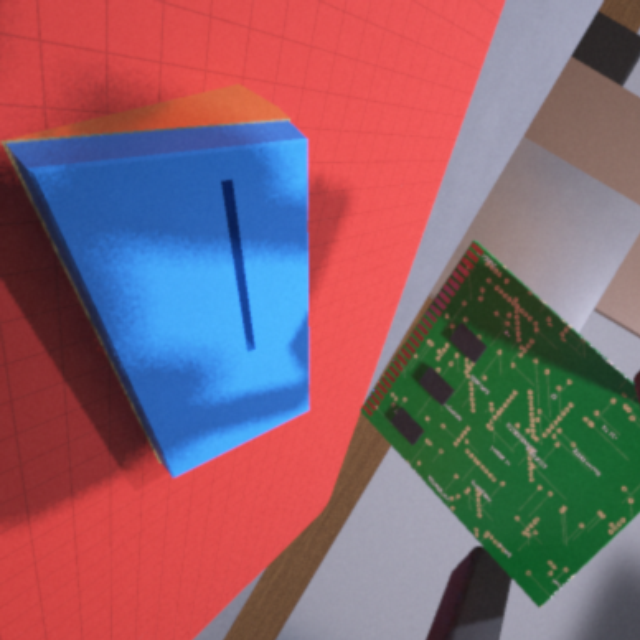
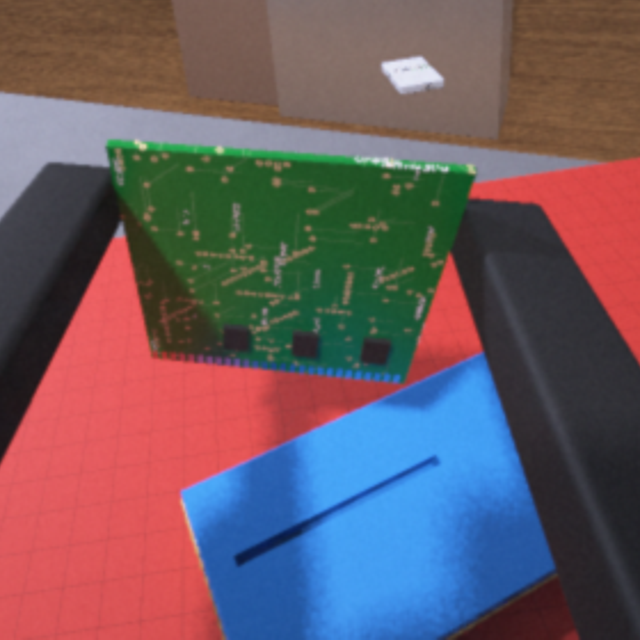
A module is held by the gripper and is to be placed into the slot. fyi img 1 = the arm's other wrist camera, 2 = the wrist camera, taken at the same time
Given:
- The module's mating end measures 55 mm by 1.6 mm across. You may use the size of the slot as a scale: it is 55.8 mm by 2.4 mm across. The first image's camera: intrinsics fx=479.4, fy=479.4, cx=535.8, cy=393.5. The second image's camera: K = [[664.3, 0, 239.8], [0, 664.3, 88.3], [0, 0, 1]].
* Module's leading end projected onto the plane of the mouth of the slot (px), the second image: (272, 440)
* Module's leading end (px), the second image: (276, 367)
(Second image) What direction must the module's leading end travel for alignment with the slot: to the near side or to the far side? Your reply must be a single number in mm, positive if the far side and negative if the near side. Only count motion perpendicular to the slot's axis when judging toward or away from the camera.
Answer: -11.3
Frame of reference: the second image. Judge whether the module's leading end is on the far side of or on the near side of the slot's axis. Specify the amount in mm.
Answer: 11.3 mm to the far side
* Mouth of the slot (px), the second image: (341, 507)
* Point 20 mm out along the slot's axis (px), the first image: (287, 330)
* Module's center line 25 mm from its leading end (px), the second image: (279, 308)
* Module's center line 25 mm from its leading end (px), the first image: (481, 399)
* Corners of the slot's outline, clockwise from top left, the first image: (220, 181), (232, 179), (255, 349), (247, 352)
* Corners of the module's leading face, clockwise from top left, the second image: (156, 352), (400, 376), (400, 384), (155, 359)
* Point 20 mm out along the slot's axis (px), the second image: (349, 479)
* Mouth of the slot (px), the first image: (241, 279)
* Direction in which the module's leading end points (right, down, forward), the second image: [0.01, 0.74, 0.67]
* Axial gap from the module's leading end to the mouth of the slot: 40.9 mm
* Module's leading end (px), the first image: (413, 331)
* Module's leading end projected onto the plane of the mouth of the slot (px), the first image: (315, 232)
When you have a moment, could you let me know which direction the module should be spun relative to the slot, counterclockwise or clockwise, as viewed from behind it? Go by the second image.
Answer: Counterclockwise
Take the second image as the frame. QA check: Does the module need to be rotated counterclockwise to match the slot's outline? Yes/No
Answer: Yes
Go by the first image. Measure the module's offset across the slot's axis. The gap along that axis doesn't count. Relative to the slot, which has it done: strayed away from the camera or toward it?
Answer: away
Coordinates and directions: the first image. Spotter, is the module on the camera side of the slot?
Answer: No
